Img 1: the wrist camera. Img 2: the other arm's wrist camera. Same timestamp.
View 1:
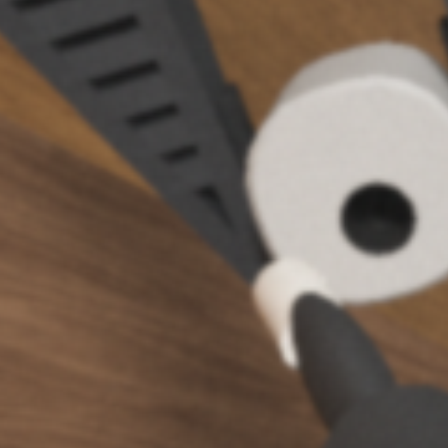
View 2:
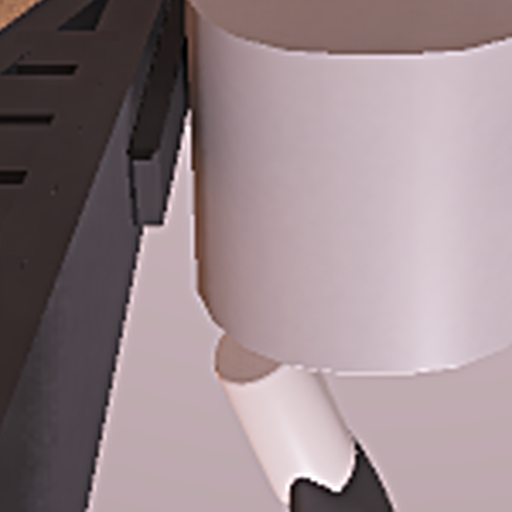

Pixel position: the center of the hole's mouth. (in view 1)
[378, 219]

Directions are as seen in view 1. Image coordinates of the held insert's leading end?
[287, 291]

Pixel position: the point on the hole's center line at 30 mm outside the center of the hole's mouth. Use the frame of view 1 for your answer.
[353, 357]

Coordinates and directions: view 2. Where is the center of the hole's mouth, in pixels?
[381, 221]

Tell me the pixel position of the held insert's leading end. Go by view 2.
[256, 343]

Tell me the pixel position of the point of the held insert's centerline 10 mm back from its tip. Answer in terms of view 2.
[312, 460]

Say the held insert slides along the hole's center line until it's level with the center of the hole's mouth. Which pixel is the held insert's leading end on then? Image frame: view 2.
[252, 210]

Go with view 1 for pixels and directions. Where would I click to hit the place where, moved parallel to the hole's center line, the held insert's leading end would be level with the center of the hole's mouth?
[299, 255]

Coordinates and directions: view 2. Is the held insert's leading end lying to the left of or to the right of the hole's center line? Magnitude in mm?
left, 7.2 mm

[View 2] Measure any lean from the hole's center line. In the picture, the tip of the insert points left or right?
left

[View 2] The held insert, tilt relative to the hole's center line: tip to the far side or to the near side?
near side

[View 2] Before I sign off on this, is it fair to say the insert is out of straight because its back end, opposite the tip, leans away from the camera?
Yes

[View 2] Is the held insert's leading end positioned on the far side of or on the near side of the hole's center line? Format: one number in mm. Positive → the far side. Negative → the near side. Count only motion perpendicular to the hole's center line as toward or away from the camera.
1.4

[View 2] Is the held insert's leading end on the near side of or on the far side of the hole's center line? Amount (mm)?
far side, 1.4 mm
